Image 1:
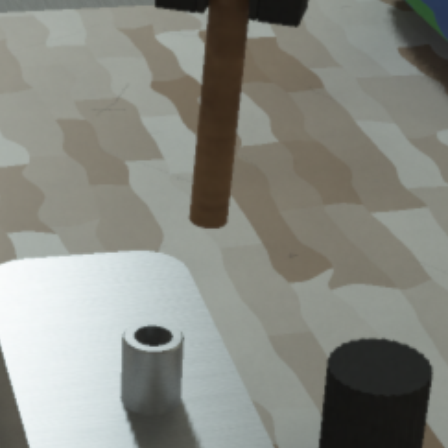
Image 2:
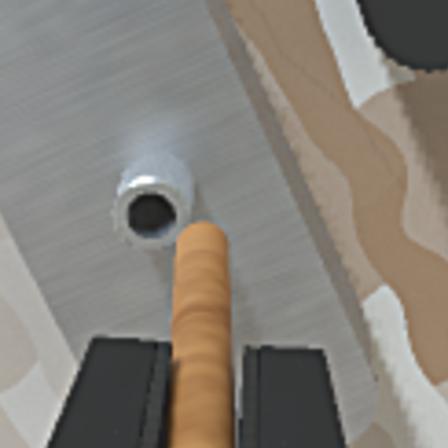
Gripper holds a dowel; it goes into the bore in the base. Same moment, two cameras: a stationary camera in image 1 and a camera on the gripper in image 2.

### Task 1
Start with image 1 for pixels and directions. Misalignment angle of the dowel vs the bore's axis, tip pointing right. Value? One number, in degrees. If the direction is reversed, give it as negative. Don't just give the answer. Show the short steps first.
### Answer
Tip at (208, 219)
30 mm back along its center line: (223, 63)
If it were straight, that would be at (217, 62)
The difference has a component of 6.7 px right
At about 5.96 px/mm, that's 6.7 / 5.96 = 1.1 mm
Its rear end leans asin(1.1 / 30) = 2° that way, so its tip points left
Answer: -2
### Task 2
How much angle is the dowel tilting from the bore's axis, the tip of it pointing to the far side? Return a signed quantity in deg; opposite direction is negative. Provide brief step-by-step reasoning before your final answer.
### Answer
If it were straight, the dowel would be seen about 62° from end-on
It's seen about 62° from end-on
Its rear end leans 62 - 62 = 0°
Answer: 0
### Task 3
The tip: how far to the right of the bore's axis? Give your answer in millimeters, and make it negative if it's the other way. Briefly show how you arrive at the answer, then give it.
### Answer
Tip at (208, 219), bore at (153, 335)
Gap along the axis ≈ 23.4 mm
Pushed straight in, it lands at (202, 331)
Its miss has a component of 48.6 px right
Scale that way ≈ 5.45 px/mm
Offset = 48.6 / 5.45 = 8.9 mm
Answer: 8.9
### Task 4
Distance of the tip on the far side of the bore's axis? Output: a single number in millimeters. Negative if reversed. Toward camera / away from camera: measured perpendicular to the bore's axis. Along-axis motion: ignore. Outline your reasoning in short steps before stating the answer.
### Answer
Image 1: tip at (208, 219), bore at (153, 335)
Image 2: tip at (202, 247), bore at (151, 216)
Let g be the gap along the axis, d the offset away from image 1's camera, and s the offset to the right in image 1
s ≈ 8.9 mm
In image 1 it looks 21.0 mm out along the axis: 0.85 g + 0.53 d - 0.01 s = 21.0
In image 2 it looks 2.4 mm out along the axis: 0.33 g - 0.87 d - 0.36 s = 2.4
Solving: g = 23.3 mm, d = 2.4 mm
Answer: 2.4
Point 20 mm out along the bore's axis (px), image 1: (156, 240)
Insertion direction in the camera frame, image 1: [-0.08, 0.85, 0.52]
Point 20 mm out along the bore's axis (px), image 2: (139, 265)
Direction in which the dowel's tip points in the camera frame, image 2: [-0.02, -0.32, 0.95]
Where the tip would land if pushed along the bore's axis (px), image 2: (209, 191)
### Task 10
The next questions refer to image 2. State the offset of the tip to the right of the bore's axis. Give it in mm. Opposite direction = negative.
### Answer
7.6
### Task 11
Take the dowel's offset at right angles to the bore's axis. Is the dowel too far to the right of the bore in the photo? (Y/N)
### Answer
Y
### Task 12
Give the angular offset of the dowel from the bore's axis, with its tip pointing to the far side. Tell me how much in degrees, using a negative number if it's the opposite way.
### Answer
0
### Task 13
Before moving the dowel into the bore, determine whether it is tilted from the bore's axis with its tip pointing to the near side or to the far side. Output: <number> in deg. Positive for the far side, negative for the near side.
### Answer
0
